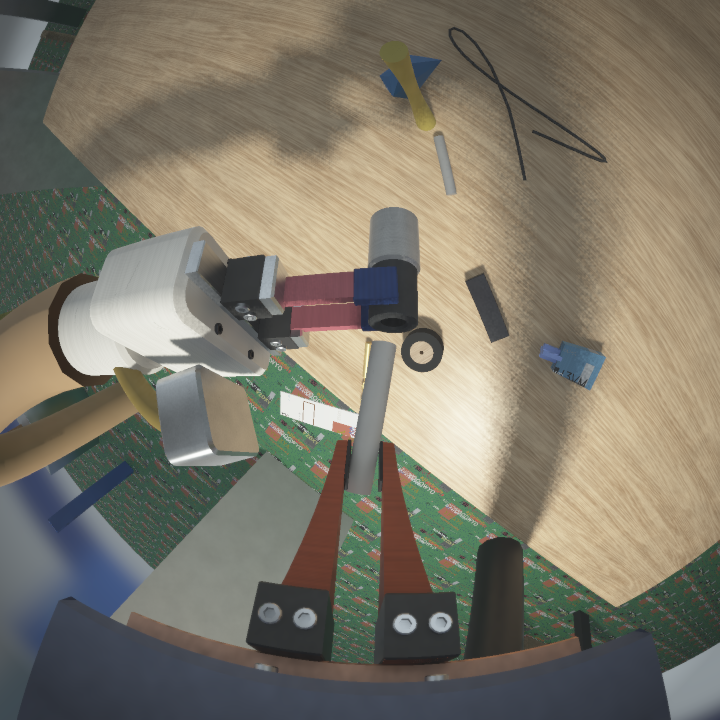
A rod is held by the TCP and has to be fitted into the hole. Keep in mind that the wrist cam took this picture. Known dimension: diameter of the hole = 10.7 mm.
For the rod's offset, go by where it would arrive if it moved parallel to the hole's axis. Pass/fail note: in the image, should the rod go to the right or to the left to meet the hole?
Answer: To the right
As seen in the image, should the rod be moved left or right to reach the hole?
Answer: Right
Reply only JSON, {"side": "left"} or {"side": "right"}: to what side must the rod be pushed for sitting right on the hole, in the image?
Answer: {"side": "right"}
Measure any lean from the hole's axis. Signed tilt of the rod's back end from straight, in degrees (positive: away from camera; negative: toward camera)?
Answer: +4°
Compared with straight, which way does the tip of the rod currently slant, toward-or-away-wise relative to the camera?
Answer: Toward the camera
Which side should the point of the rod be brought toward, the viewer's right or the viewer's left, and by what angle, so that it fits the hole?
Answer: The viewer's left, 8°
